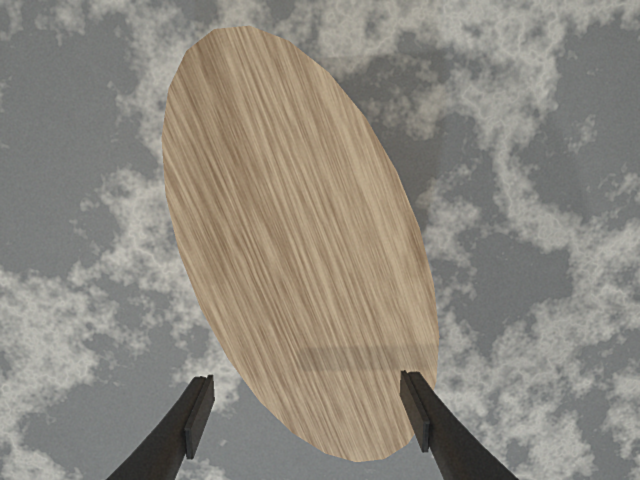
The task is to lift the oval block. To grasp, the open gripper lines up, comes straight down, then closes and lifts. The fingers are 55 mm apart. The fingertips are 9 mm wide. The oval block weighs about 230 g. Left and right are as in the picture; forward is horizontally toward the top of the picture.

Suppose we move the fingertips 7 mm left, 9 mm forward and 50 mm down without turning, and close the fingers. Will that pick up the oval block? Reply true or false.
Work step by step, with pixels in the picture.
Open fingertips: (223, 299) and (357, 297)
Their height above the table: 10 mm
Way in: a finger hits the oval block at (374, 343).
Answer: false

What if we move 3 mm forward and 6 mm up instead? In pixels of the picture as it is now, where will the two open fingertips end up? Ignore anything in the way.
(209, 389) and (404, 384)
